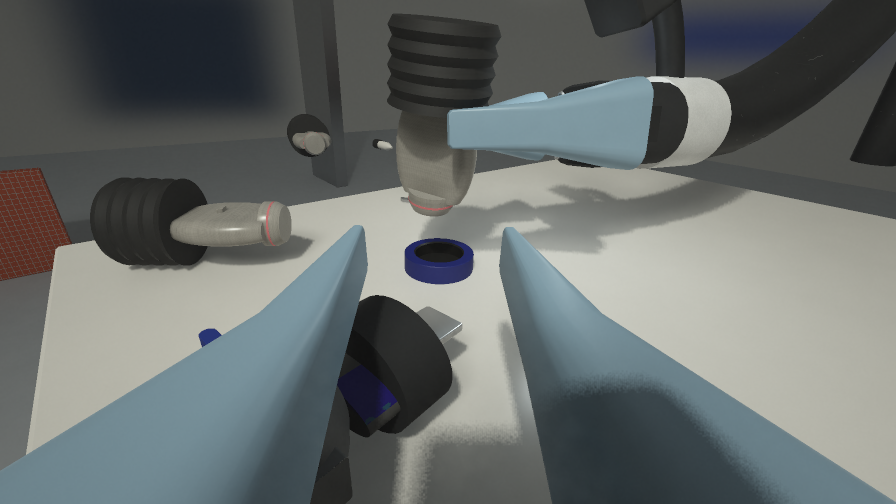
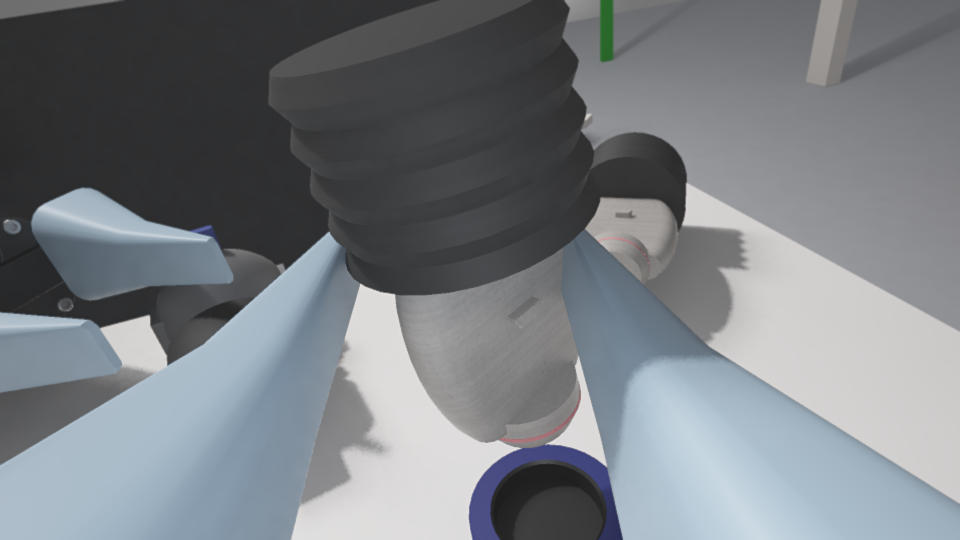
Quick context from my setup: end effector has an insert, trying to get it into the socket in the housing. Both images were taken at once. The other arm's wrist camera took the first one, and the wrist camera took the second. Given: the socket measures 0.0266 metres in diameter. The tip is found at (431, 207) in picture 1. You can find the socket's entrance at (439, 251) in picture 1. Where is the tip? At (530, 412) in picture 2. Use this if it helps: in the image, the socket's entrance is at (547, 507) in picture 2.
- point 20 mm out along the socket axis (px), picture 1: (440, 217)
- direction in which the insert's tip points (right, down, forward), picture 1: [-0.09, 0.83, 0.55]
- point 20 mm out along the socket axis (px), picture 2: (542, 452)
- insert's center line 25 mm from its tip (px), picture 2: (504, 328)
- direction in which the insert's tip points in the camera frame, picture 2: [0.26, 0.81, 0.52]
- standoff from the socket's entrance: 26.7 mm
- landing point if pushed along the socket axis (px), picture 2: (538, 487)
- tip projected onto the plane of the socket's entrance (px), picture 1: (430, 253)
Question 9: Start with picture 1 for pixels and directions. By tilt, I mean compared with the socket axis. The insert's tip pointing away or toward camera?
away
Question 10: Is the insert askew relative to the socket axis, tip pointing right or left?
left
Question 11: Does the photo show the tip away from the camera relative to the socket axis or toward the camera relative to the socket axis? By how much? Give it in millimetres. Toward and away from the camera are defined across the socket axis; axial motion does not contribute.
3.6 mm toward
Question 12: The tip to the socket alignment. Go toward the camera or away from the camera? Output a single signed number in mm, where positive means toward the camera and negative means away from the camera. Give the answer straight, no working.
-3.6
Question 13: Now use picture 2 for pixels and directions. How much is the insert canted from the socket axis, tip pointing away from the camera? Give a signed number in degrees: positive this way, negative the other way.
+0.6
